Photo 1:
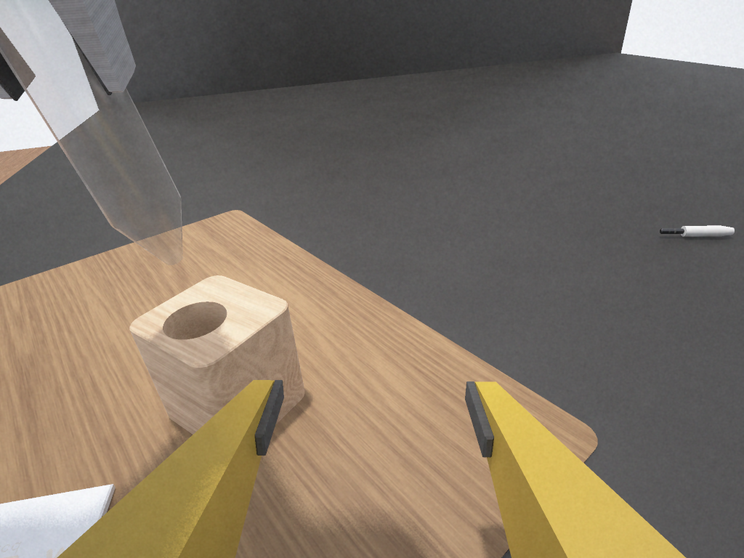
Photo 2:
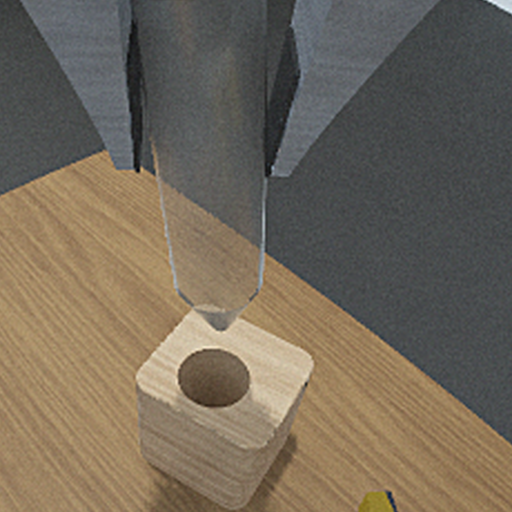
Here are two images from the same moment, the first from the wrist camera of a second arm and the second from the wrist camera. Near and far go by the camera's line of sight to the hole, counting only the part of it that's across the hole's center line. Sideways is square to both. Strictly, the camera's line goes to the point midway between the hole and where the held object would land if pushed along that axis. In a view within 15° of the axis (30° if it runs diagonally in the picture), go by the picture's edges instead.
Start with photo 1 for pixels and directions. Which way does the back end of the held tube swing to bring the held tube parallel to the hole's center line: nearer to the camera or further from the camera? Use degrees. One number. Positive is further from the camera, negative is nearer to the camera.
1
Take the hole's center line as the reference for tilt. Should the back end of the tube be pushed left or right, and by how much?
Right, 9°
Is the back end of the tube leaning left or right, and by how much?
Left, 9°
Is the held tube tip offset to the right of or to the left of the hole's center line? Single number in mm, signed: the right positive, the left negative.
-0.1
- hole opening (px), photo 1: (195, 319)
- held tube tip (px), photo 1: (174, 260)
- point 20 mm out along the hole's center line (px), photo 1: (180, 274)
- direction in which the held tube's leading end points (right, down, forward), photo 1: [0.19, 0.77, 0.61]
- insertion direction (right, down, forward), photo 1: [0.06, 0.84, 0.54]
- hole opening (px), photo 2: (214, 377)
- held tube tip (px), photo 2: (221, 323)
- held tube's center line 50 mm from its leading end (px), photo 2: (212, 183)
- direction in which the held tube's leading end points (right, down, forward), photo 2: [0.09, 0.58, 0.81]
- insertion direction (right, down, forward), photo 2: [-0.03, 0.66, 0.75]
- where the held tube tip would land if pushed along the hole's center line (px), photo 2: (213, 377)
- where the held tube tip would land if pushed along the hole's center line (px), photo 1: (195, 319)
